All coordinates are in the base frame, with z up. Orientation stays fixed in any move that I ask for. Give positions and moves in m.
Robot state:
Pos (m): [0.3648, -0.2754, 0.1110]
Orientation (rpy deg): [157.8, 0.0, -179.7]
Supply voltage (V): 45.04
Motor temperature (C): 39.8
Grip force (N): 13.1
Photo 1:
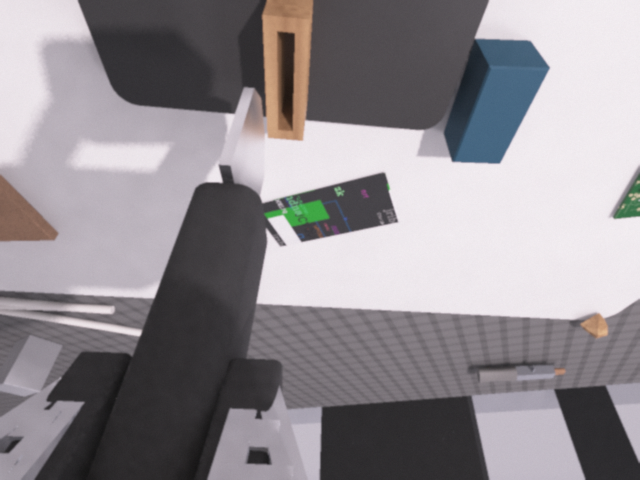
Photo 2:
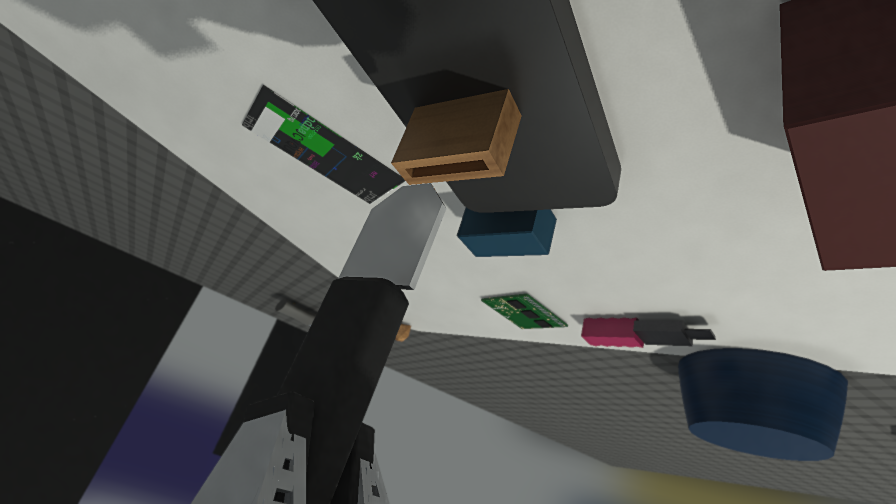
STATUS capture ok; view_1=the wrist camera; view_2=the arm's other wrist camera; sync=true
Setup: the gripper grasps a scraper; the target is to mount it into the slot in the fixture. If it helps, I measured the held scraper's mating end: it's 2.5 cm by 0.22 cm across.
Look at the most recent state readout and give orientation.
[157.8, 0.0, -179.7]
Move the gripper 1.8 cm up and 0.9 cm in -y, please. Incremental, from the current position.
[0.0000, -0.0090, 0.0180]
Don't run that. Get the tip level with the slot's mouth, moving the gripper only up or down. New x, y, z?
[0.3648, -0.2754, 0.1009]
